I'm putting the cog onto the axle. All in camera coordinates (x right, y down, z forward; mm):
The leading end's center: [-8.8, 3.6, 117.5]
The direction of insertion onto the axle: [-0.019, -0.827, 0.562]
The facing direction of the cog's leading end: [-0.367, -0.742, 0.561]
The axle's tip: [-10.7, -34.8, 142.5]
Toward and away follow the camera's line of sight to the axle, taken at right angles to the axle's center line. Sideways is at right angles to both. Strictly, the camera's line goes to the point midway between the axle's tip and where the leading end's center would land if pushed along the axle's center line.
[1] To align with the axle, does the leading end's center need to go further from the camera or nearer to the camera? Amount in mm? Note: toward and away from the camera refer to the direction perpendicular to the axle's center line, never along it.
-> 0.8 mm nearer
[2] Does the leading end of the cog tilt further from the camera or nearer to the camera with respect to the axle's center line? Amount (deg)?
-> 5° further
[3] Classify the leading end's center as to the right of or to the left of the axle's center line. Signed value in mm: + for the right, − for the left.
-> +1.0
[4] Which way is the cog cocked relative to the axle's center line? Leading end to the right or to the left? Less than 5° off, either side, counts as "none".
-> left
